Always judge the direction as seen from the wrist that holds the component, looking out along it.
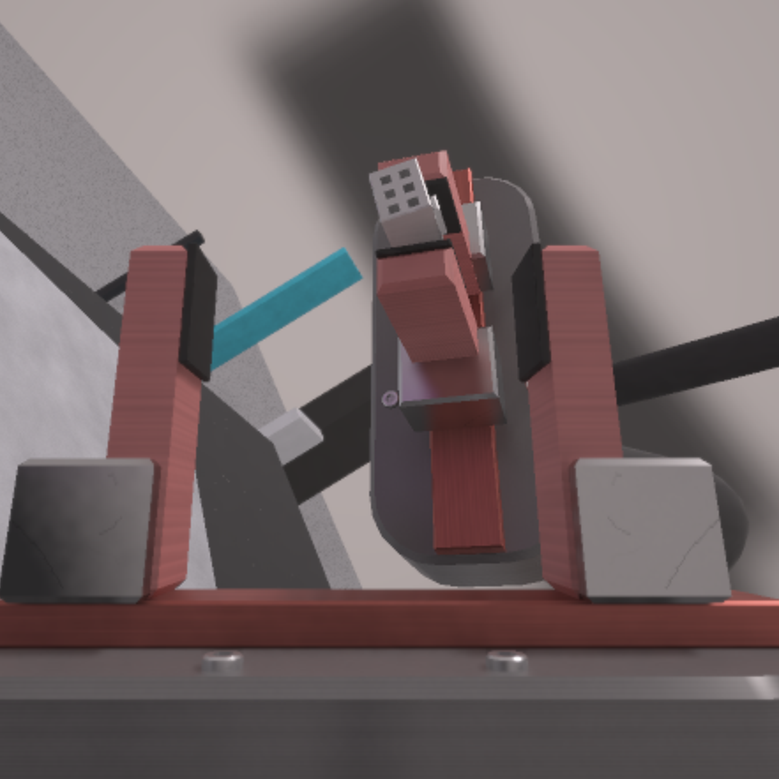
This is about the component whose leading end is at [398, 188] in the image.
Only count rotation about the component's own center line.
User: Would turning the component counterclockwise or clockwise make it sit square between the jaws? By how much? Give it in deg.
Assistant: Counterclockwise, 12°
